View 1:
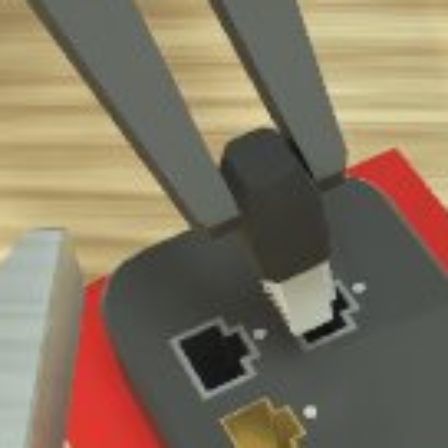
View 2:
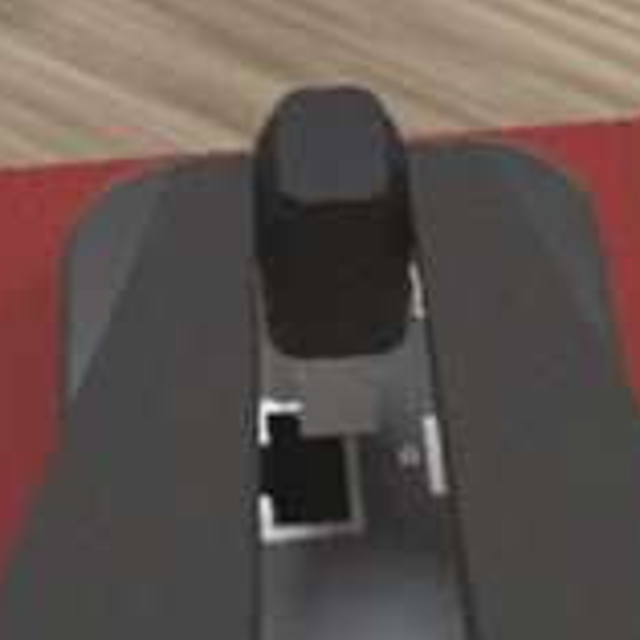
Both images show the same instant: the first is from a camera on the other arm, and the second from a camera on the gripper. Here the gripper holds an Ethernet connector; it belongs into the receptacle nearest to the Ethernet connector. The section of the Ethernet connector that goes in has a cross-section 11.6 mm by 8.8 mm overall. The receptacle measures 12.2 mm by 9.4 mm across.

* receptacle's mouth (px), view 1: [312, 310]
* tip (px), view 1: [298, 304]
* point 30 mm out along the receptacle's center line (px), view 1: [284, 178]
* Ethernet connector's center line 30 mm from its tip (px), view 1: [263, 170]
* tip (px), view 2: [335, 379]
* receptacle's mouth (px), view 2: [307, 466]
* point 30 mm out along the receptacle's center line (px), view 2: [286, 277]
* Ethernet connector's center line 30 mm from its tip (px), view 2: [331, 165]
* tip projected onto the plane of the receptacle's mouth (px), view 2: [339, 423]
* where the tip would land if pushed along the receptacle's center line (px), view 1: [305, 335]

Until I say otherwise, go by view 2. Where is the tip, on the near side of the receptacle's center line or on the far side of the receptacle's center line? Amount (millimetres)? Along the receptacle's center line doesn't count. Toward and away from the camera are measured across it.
far side, 4.1 mm

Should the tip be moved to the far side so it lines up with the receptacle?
no

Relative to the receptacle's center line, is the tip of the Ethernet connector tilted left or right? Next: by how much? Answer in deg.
left, 2°

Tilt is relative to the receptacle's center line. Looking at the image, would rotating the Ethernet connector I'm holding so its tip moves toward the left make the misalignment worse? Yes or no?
Yes

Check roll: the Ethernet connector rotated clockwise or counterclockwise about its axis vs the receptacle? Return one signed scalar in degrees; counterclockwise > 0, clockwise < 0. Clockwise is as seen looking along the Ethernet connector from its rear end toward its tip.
-1

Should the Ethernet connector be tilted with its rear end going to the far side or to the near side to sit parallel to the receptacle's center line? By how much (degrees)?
near side, 1°

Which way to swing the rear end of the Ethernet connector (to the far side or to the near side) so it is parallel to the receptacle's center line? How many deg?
near side, 1°
